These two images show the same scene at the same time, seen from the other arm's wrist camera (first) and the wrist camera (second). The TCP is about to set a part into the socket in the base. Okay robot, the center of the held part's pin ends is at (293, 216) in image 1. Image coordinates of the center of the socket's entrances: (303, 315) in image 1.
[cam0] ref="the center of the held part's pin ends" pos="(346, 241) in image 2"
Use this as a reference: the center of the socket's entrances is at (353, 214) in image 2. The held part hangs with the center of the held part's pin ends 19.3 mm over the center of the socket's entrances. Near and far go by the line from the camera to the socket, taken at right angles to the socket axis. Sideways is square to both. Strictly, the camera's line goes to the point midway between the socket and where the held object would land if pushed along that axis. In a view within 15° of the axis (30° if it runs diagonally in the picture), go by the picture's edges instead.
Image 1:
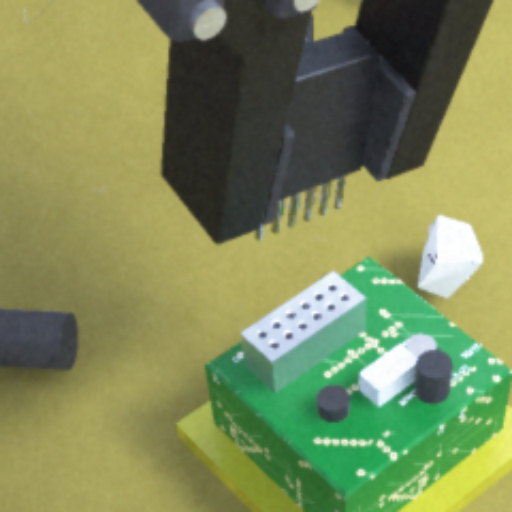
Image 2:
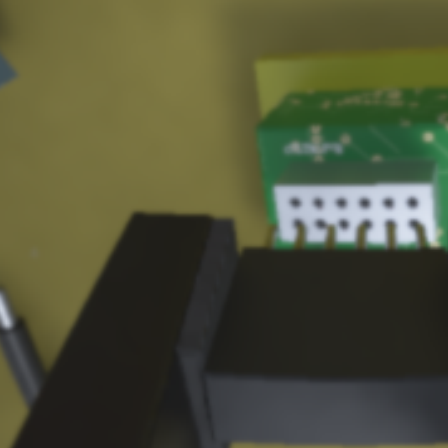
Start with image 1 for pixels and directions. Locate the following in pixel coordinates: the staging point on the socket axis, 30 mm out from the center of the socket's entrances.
(297, 197)
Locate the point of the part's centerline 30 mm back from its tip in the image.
(310, 66)
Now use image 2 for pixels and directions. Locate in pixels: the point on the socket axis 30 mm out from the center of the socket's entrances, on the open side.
(304, 329)
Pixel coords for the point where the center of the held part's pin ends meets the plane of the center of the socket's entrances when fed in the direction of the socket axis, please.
(373, 178)
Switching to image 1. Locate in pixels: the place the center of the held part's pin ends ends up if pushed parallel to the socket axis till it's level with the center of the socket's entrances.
(297, 289)
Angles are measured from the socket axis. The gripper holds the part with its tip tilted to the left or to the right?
The tip is tilted to the left.
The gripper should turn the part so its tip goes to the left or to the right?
So the tip goes to the right.
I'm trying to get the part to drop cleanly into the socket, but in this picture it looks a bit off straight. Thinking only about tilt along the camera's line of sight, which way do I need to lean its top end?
Toward the camera
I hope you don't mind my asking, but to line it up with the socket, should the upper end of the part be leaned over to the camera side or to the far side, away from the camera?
Camera side
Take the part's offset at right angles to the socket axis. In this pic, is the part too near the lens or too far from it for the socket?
Too far
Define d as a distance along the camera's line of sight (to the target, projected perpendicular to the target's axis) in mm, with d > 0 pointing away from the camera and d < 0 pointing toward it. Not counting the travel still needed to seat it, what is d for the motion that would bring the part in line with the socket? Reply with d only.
-6.6
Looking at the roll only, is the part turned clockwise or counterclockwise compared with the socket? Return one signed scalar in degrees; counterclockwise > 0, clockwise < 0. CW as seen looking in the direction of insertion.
-4
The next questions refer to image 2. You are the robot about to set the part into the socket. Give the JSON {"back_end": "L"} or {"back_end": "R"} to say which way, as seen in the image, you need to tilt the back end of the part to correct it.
{"back_end": "L"}
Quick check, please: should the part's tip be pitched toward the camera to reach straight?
Yes
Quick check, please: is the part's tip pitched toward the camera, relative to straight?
No
